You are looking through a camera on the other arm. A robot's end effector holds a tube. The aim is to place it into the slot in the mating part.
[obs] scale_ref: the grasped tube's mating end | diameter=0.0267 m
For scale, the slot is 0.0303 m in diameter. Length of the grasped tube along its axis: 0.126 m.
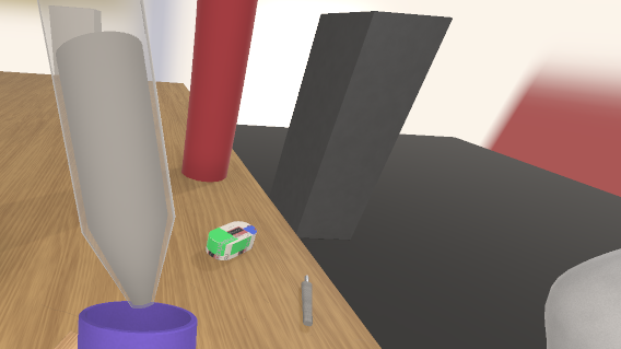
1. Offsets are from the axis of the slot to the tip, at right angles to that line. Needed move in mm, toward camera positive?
2 mm
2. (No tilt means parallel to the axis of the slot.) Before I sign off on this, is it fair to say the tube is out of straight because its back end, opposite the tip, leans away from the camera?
No
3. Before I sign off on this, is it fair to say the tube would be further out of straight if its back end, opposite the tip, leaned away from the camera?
No
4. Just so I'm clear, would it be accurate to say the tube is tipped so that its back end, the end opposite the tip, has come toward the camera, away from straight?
Yes
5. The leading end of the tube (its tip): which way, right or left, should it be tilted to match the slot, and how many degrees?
Left, 12°
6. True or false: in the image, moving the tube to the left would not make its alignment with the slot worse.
True
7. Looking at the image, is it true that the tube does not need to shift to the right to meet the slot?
Yes
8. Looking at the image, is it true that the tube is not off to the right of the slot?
No
